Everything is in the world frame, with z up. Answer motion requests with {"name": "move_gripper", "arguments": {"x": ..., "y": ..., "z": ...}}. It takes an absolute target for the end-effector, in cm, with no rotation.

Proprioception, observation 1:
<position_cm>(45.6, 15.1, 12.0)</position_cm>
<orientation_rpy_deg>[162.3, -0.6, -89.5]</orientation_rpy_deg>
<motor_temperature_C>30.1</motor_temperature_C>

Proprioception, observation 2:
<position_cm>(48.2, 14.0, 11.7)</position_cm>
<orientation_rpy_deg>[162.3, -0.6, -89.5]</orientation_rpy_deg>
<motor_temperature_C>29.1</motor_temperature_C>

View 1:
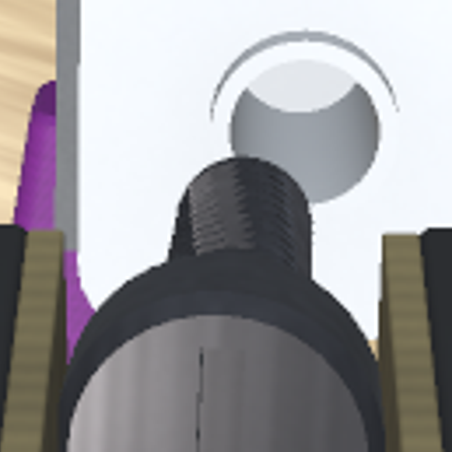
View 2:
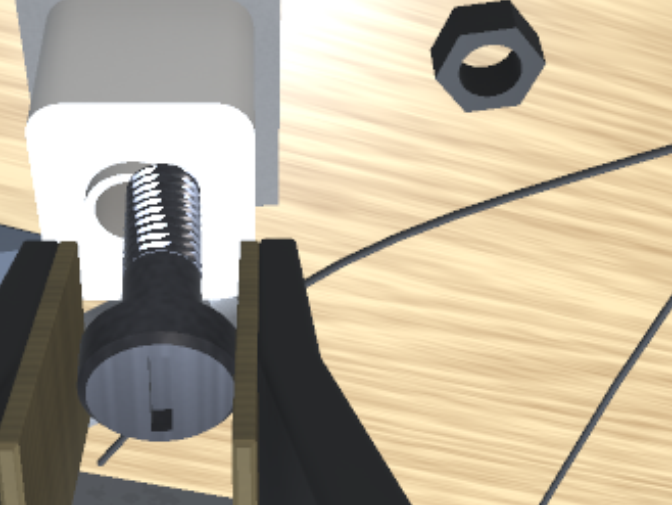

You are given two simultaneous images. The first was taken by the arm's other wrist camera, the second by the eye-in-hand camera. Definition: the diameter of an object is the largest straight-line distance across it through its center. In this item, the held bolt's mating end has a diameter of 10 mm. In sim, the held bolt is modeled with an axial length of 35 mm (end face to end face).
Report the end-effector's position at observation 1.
(45.6, 15.1, 12.0)
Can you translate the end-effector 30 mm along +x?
{"name": "move_gripper", "arguments": {"x": 51.2, "y": 14.0, "z": 11.7}}
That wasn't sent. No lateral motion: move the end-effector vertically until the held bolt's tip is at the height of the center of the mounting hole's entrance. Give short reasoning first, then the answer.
Now at (48.2, 14.0, 11.7)
Move by (0.0, 0.0, -0.2)
x: 48.2 + 0.0 = 48.2
y: 14.0 + 0.0 = 14.0
z: 11.7 - 0.2 = 11.5
Answer: {"name": "move_gripper", "arguments": {"x": 48.2, "y": 14.0, "z": 11.5}}
